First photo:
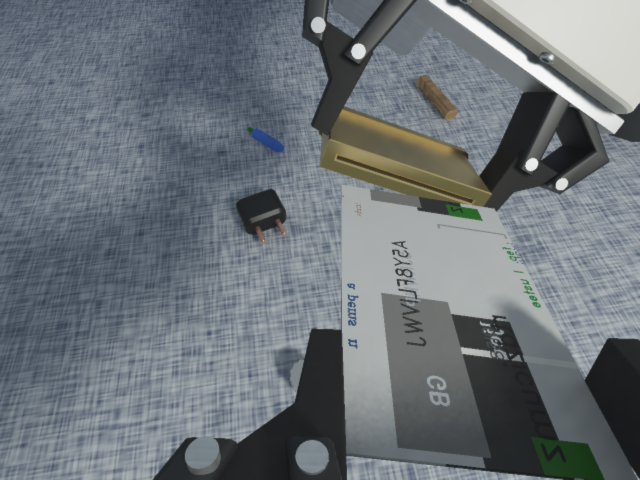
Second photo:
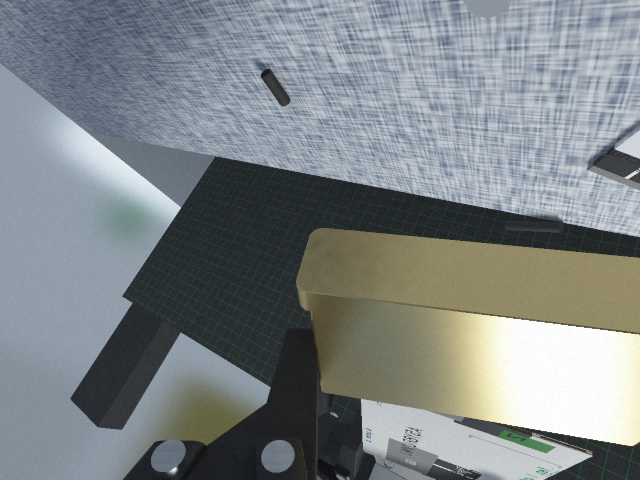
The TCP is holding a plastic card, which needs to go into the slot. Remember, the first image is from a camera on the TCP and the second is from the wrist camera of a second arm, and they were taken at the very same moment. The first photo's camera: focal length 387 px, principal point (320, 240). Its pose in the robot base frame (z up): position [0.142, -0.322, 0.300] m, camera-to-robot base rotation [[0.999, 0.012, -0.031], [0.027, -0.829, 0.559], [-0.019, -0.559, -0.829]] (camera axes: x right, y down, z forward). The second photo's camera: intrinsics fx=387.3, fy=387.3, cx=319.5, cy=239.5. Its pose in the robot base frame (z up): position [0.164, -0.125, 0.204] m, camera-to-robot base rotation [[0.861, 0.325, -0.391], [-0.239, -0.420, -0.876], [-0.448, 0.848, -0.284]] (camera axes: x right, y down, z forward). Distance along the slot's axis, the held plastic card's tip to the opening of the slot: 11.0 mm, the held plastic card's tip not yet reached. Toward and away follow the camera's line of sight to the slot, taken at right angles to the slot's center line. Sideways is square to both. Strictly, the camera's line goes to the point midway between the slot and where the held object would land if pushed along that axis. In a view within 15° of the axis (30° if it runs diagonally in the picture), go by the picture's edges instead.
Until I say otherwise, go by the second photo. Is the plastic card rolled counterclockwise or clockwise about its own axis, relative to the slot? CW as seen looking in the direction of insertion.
Counterclockwise
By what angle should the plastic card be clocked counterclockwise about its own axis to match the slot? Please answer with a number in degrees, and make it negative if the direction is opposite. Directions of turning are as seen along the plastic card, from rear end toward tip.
-9.4
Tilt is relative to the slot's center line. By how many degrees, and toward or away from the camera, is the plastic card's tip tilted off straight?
4.4 degrees, toward the camera.
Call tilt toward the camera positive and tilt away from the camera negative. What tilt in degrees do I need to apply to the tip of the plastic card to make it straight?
-4.4°
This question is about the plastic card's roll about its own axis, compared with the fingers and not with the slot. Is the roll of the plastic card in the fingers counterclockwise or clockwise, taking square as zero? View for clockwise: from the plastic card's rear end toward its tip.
Clockwise
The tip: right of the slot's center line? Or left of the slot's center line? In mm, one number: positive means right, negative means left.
2
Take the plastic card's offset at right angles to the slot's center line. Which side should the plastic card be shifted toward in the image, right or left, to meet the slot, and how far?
Left, 2 mm
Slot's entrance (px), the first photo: (406, 180)
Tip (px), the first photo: (418, 197)
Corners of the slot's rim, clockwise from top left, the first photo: (339, 156), (471, 200), (469, 203), (338, 160)
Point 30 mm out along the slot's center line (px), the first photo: (421, 225)
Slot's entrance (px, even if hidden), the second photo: (465, 392)
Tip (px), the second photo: (467, 412)
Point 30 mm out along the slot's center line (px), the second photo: (443, 436)
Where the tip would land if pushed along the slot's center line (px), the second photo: (477, 394)
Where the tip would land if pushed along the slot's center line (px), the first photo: (413, 183)
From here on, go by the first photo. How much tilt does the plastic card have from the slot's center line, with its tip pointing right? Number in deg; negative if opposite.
2.4
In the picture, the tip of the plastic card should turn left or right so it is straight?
left
